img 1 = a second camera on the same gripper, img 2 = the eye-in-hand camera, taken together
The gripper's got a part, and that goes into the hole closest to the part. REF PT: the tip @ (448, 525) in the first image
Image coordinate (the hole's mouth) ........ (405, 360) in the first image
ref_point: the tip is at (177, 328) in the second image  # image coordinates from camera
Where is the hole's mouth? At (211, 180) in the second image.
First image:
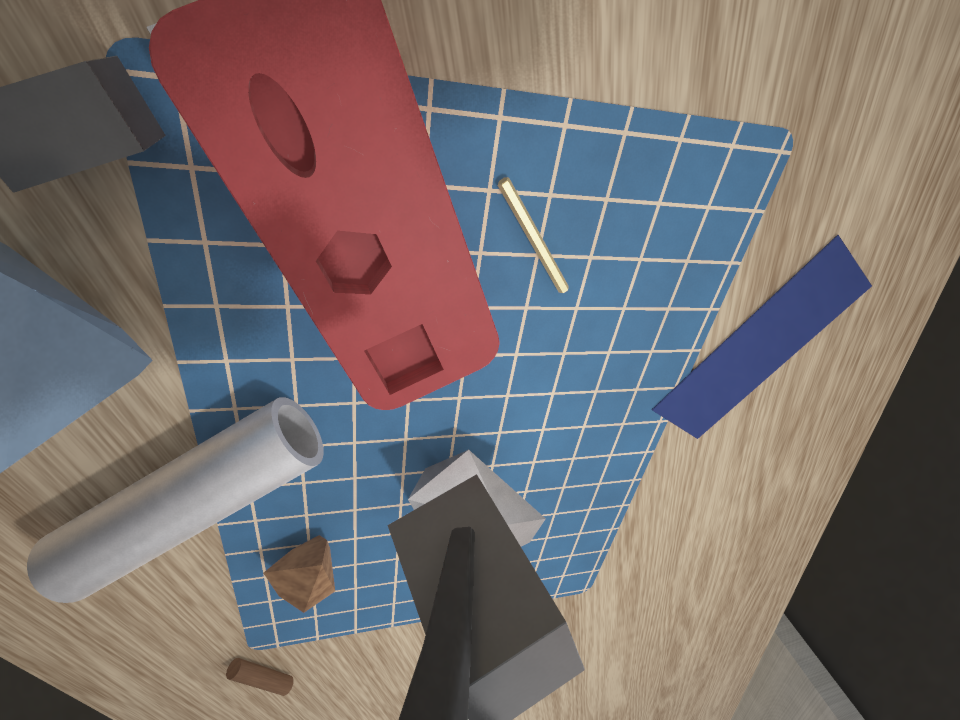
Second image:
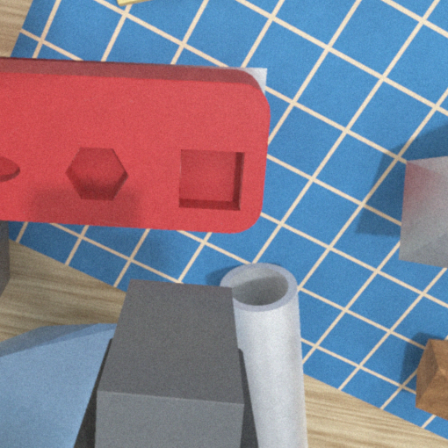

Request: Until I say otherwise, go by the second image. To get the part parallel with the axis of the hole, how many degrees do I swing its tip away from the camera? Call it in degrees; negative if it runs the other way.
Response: -6
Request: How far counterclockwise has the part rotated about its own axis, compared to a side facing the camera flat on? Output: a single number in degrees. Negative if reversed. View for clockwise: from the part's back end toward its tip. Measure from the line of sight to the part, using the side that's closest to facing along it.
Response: 1
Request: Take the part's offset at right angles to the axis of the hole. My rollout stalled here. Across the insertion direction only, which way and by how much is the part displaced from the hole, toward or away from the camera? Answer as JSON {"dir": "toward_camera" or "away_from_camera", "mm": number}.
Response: {"dir": "away_from_camera", "mm": 3.2}
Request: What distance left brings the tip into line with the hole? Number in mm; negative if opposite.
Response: -7.9
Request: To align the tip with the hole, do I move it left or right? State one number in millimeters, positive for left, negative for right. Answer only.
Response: -7.9
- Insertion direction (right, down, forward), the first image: [-0.32, -0.53, 0.79]
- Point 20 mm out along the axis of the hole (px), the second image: (211, 203)
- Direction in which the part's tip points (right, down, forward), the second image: [0.05, -0.18, 0.98]
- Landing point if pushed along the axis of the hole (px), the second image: (189, 188)
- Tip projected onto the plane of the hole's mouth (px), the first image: (388, 348)
